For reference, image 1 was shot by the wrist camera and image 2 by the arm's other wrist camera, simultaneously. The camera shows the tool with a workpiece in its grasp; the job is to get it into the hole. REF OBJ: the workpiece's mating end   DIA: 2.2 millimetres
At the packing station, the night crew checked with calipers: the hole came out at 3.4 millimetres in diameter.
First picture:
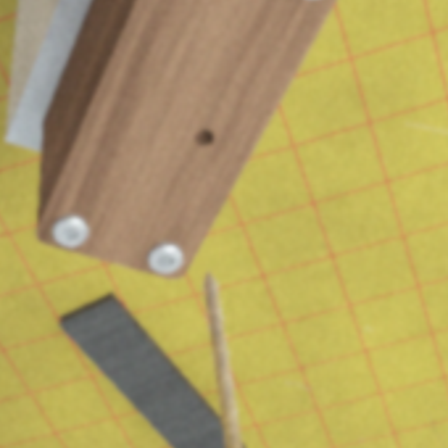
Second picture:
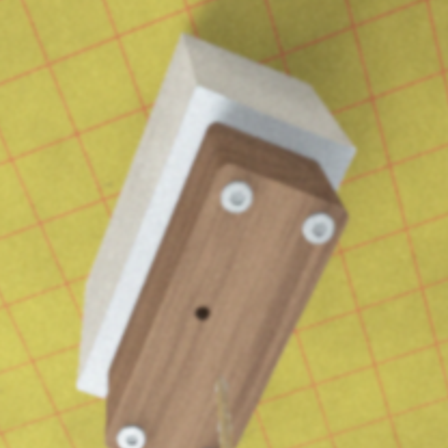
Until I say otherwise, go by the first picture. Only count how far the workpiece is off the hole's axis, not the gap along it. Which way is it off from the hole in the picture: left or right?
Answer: Left
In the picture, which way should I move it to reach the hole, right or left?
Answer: right
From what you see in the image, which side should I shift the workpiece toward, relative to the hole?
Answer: The right
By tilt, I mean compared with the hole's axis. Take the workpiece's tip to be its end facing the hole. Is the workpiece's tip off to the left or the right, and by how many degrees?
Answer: The left, 2°
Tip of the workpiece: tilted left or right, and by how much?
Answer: Left by 2°
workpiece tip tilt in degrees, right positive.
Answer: -2
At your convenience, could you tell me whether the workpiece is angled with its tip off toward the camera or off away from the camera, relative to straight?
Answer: Away
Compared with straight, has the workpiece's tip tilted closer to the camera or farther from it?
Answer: Farther from the camera.
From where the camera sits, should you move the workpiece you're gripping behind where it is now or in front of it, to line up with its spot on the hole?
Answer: In front
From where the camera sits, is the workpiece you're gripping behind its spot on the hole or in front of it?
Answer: Behind
